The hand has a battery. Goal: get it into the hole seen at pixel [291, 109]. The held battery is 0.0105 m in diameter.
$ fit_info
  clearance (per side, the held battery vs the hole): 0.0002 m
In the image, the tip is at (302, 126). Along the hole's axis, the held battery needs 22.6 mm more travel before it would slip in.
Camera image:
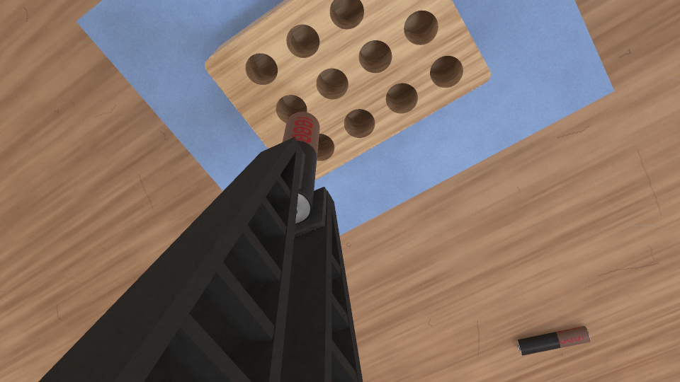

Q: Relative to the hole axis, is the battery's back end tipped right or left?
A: Right
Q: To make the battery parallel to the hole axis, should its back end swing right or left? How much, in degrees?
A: Left, 2.8°
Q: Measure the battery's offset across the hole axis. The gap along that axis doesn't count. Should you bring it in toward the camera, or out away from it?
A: Out away from it
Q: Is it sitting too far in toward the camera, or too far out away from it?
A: Too far in toward the camera
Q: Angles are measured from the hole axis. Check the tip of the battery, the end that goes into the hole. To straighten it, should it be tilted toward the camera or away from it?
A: Away from it
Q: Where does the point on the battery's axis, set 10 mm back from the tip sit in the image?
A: (300, 141)
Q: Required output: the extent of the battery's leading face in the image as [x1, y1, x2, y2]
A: [286, 111, 319, 140]
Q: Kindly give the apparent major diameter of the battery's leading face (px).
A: 32 px
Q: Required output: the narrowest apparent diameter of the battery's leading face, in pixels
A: 29 px
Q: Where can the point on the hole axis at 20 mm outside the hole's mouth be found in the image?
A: (284, 132)
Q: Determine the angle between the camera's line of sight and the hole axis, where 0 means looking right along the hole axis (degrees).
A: 22.4°
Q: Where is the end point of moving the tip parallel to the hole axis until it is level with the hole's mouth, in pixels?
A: (309, 101)
